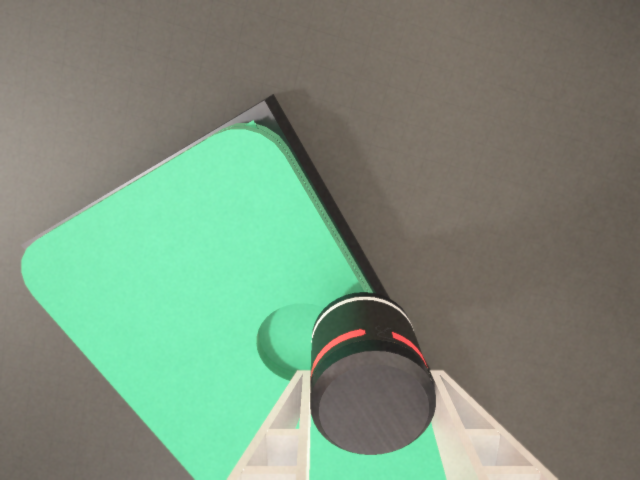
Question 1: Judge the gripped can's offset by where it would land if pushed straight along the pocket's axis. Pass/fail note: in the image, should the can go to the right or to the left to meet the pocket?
To the left

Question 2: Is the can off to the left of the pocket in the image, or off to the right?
It's off to the right.

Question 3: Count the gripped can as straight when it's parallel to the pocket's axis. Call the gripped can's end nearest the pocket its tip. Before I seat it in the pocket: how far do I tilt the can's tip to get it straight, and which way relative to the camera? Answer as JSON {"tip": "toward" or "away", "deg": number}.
{"tip": "toward", "deg": 3}

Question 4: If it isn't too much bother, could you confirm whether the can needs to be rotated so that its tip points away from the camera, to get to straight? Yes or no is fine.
No

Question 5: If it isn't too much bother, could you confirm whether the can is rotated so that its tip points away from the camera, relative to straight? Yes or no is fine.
Yes

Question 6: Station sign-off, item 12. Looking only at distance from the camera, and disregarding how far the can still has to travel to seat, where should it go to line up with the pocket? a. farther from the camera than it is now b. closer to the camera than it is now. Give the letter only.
a

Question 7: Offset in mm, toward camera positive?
10.0 mm

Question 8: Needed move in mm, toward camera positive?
-10.0 mm

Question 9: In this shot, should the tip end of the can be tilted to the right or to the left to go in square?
It should be tilted to the right.

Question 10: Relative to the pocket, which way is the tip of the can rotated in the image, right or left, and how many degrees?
Left, 2 degrees
